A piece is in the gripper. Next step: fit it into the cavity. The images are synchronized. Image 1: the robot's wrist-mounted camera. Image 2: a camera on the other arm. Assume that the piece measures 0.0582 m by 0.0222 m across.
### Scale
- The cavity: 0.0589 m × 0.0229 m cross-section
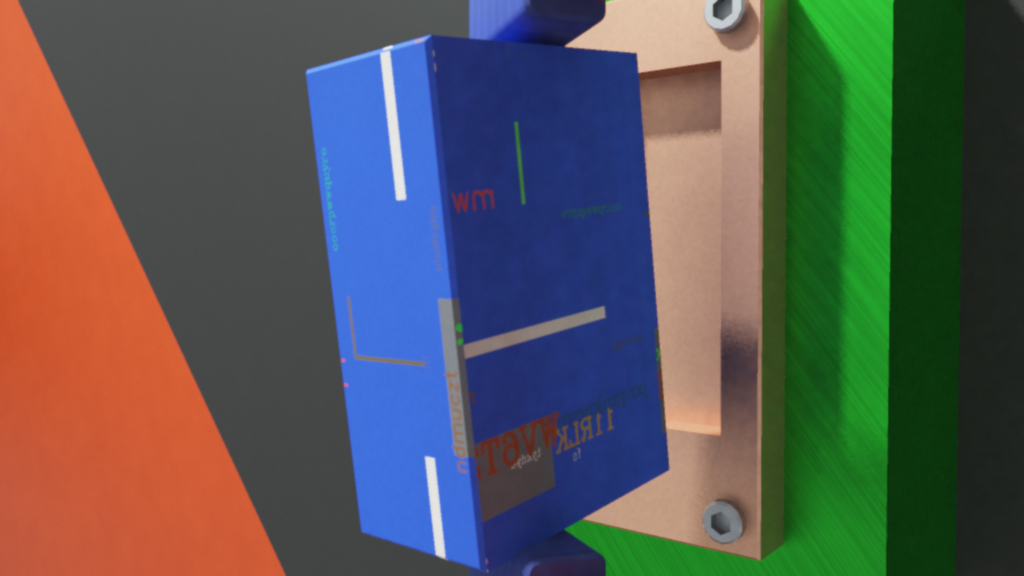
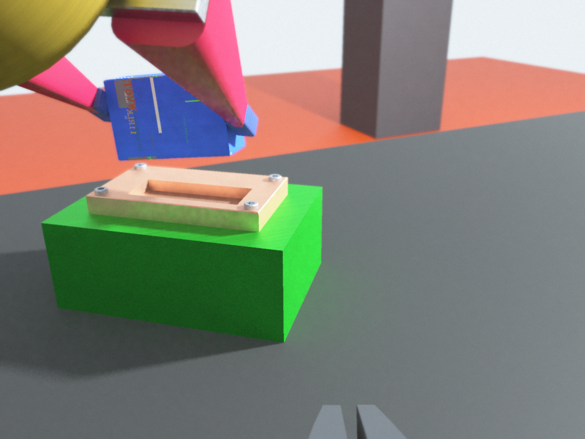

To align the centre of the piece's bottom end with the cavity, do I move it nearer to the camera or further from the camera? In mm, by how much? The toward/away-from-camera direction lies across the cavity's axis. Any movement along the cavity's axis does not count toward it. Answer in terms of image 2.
Nearer, 0.9 mm
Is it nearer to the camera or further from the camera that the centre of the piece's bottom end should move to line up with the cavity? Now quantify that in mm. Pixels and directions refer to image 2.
Nearer, 0.9 mm
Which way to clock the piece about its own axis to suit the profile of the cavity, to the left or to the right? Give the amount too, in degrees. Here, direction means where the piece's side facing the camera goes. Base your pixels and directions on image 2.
Left, 1.4 deg
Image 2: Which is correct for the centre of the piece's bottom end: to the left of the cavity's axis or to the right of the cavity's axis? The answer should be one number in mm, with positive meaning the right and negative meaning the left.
-2.2
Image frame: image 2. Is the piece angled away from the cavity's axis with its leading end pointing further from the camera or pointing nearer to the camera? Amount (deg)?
Nearer, 6.2 deg
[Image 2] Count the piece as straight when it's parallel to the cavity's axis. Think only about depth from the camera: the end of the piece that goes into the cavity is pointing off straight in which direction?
Toward the camera
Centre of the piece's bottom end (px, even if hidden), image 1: (592, 267)
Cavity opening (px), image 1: (656, 250)
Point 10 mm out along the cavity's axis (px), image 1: (624, 250)
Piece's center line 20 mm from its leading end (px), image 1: (500, 287)
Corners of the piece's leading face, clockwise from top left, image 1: (520, 81), (636, 57), (668, 464), (554, 445)
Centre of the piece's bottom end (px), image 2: (182, 153)
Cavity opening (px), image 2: (190, 191)
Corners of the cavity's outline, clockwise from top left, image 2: (126, 194), (148, 179), (252, 188), (237, 204)
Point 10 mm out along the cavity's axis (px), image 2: (188, 172)
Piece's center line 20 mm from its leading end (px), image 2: (176, 113)
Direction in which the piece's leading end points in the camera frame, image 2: [0.09, 0.95, 0.31]
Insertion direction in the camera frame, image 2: [0.00, 0.92, 0.40]
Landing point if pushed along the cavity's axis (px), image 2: (185, 191)
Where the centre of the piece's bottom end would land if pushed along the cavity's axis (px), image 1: (657, 264)
